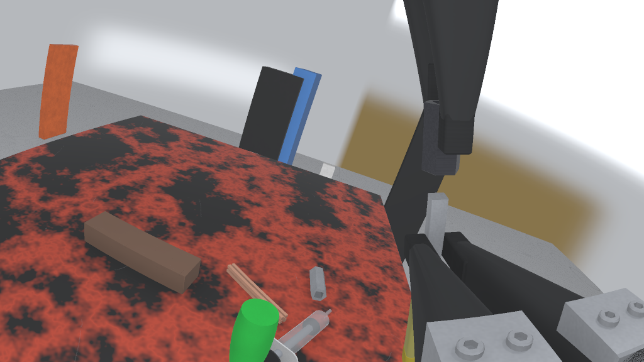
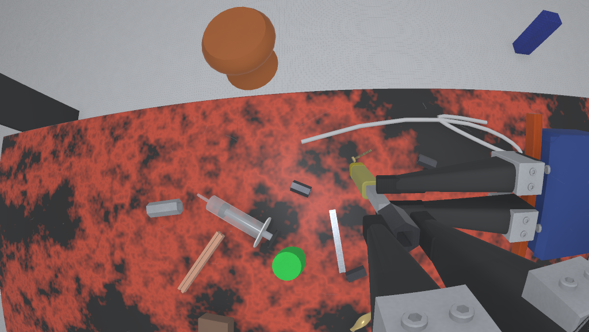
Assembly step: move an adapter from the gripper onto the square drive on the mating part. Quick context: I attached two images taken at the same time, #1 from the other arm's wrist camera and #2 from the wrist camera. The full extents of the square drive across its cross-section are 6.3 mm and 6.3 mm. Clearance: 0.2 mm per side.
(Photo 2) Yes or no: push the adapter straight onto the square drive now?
Yes. It's lined up and straight, so guide it straight on.
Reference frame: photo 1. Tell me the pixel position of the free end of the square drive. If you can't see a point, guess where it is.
(438, 196)
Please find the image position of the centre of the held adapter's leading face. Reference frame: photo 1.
(440, 169)
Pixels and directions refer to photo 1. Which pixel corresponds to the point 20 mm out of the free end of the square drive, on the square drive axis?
(442, 142)
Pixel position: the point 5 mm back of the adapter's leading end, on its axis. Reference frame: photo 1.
(441, 156)
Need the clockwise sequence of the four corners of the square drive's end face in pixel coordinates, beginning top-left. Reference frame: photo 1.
(427, 192), (444, 192), (449, 199), (432, 199)
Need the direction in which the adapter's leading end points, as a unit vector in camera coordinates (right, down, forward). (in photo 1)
[0.04, 0.93, 0.36]
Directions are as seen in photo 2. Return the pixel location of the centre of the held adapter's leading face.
(390, 217)
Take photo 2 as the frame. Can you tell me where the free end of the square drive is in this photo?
(385, 209)
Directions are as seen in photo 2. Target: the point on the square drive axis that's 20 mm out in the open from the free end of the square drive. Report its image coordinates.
(395, 225)
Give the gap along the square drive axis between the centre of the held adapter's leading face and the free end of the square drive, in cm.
1.00 cm
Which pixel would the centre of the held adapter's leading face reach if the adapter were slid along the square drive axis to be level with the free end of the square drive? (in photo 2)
(385, 209)
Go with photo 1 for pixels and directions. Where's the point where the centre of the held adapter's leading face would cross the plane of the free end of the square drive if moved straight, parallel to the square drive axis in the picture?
(438, 196)
